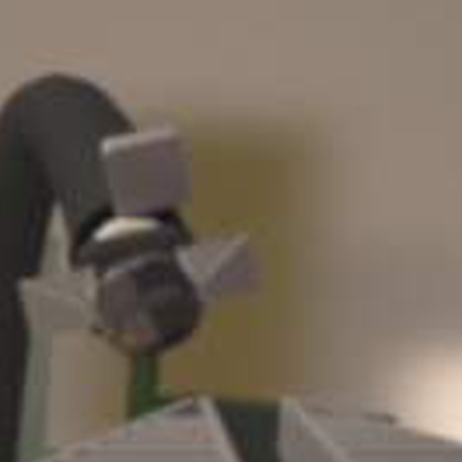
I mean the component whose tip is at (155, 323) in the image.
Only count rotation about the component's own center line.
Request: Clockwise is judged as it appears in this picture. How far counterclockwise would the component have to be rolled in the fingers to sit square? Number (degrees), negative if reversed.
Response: -14

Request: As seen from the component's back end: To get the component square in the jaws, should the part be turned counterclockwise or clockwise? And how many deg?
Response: Counterclockwise, 14 degrees
